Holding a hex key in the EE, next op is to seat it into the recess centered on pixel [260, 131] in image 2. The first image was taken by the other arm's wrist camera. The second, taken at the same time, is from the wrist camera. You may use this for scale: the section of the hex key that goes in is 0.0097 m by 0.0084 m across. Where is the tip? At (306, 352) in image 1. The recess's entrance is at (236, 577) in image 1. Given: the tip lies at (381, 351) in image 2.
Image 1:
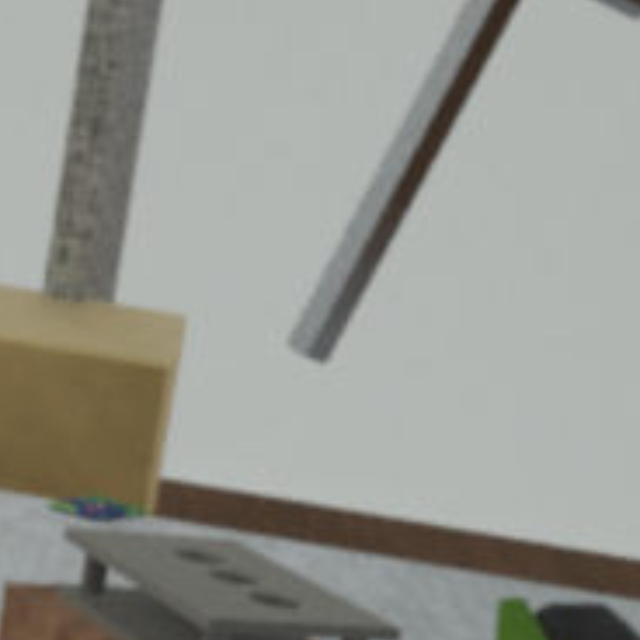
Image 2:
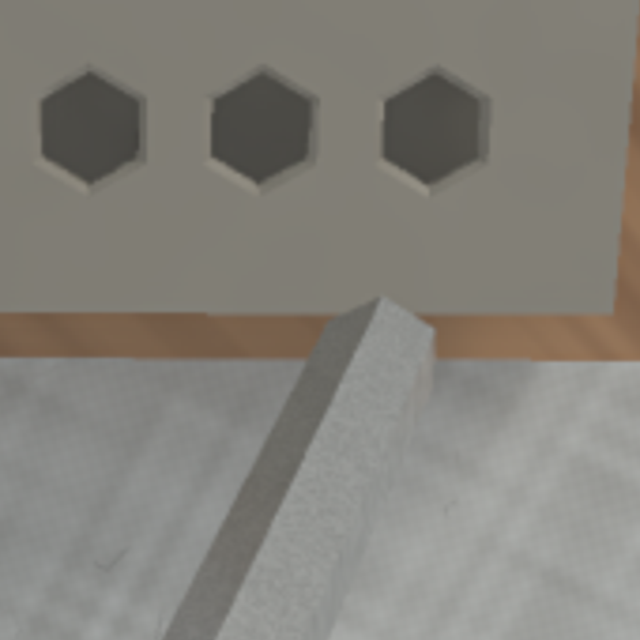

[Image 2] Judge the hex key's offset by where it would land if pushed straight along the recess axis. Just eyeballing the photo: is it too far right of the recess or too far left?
It's too far right.

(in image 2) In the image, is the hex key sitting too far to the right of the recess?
Yes

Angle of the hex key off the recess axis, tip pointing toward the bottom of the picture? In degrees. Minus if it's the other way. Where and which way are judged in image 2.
-10

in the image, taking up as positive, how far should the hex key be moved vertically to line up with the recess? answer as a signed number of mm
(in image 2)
+10 mm

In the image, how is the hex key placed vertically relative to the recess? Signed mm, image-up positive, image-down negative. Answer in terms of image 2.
-10 mm

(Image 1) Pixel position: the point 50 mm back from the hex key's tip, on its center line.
(434, 110)

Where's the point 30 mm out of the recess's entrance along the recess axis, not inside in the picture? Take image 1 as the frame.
(264, 421)

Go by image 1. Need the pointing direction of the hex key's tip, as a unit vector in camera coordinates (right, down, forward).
[-0.42, 0.84, 0.36]

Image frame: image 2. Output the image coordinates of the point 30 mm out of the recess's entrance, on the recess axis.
(281, 188)

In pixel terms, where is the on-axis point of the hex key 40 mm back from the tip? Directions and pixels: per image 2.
(268, 595)

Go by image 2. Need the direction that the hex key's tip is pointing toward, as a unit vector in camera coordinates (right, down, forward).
[0.28, -0.53, 0.80]

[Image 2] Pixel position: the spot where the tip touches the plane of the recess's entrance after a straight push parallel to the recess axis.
(335, 243)

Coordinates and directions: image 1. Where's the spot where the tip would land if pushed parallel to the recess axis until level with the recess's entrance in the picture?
(266, 570)
